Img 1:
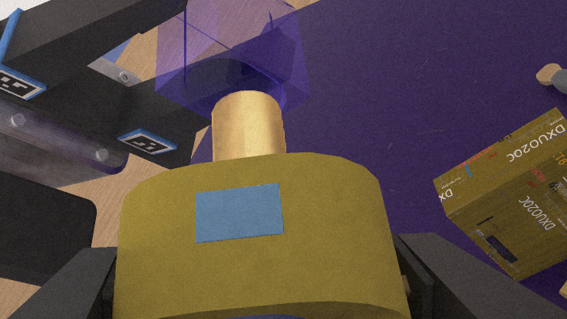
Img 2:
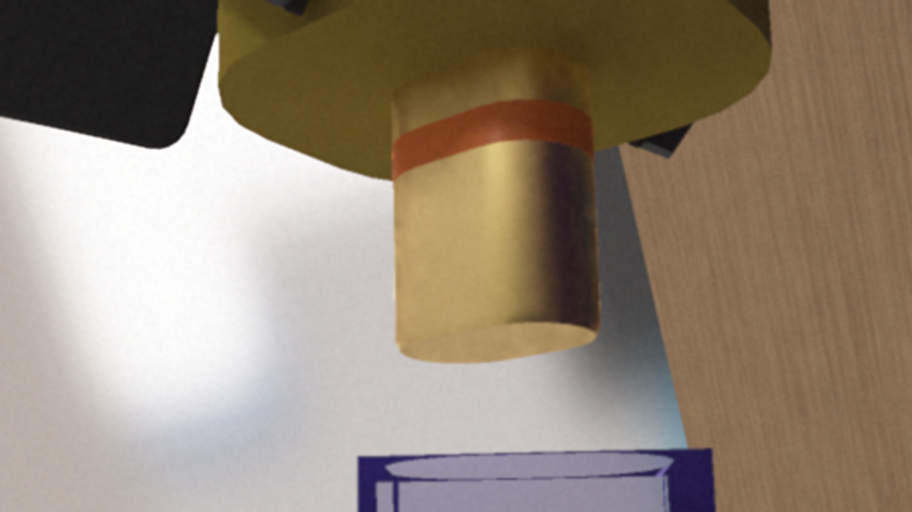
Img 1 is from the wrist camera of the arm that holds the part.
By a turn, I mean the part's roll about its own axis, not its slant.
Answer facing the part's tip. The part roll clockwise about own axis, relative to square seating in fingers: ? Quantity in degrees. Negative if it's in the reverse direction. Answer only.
+9
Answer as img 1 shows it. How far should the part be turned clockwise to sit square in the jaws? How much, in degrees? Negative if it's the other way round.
+9
